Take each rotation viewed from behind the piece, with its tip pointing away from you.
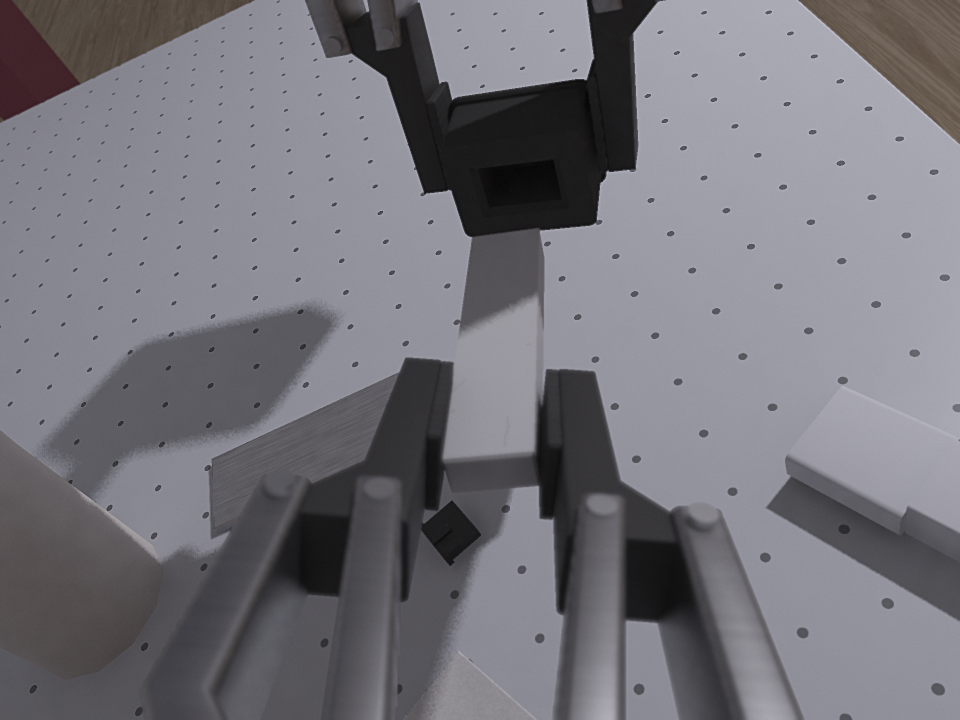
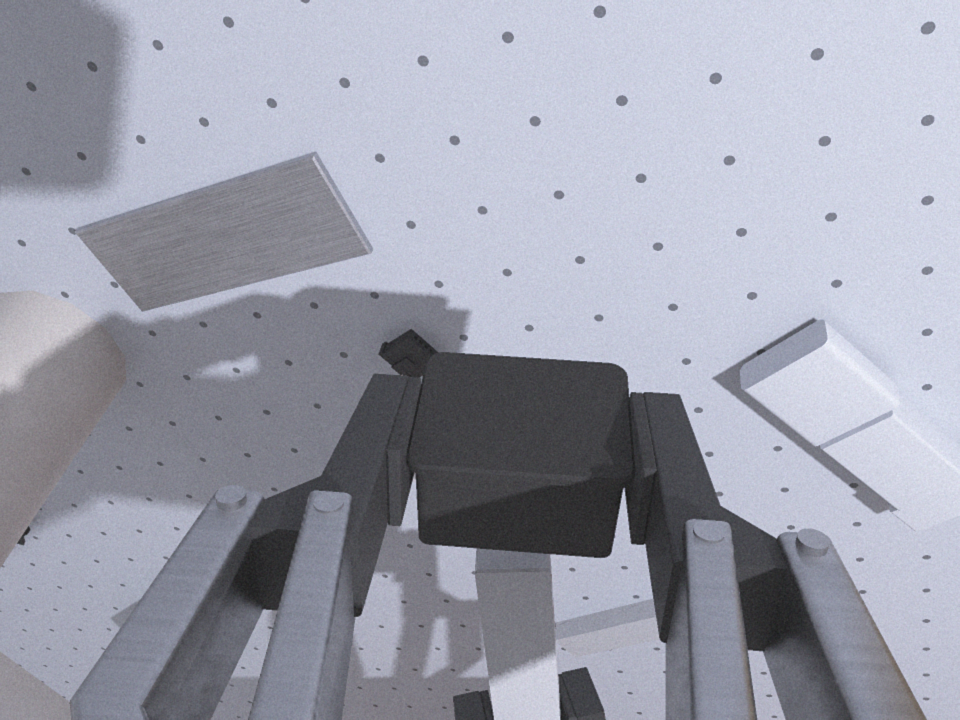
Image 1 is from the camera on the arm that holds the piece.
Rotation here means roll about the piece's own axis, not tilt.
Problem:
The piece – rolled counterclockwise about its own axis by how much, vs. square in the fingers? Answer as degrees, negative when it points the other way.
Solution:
+14
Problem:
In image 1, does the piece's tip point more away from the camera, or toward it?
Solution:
Away
